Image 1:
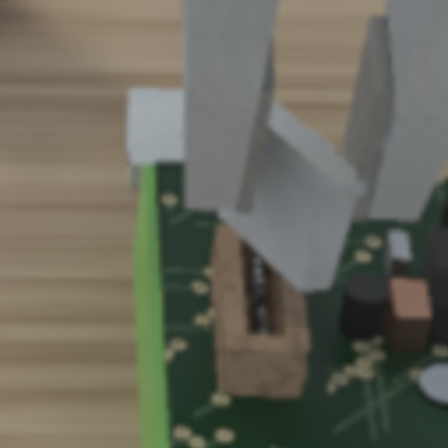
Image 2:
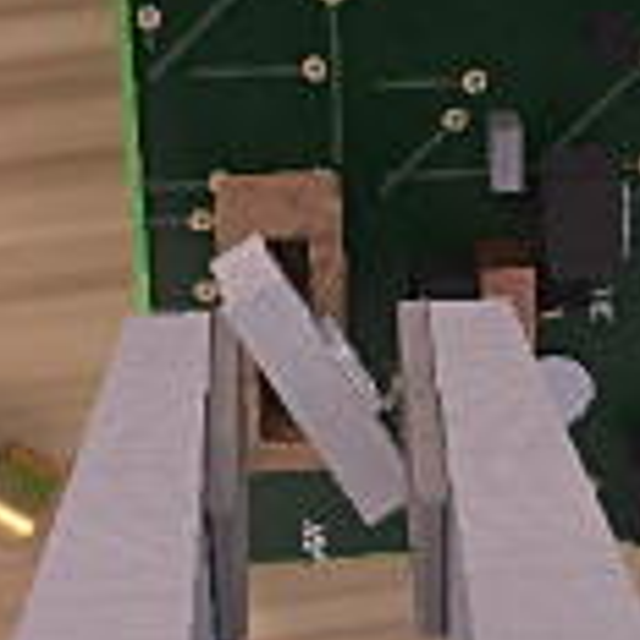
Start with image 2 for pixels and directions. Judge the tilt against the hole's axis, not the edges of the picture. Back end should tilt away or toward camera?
away

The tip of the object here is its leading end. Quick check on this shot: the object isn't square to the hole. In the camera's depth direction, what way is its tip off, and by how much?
Away from the camera, 9°

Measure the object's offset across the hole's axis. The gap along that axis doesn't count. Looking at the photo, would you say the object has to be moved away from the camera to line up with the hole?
Yes

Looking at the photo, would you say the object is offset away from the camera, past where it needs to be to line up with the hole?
No

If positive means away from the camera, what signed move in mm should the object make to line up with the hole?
+2.2 mm

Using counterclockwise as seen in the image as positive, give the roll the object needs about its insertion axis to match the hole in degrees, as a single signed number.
-29

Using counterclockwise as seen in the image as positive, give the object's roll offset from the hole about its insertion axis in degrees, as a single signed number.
29

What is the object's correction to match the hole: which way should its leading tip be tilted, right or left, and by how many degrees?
Right, 8 degrees

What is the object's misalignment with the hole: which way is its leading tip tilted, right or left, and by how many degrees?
Left, 8 degrees

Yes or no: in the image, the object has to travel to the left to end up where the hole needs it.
Yes

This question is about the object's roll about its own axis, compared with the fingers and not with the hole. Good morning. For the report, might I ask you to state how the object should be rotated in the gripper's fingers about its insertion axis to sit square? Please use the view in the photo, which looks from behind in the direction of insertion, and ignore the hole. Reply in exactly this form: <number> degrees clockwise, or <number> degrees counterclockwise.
30 degrees clockwise

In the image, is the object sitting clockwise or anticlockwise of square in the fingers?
anticlockwise
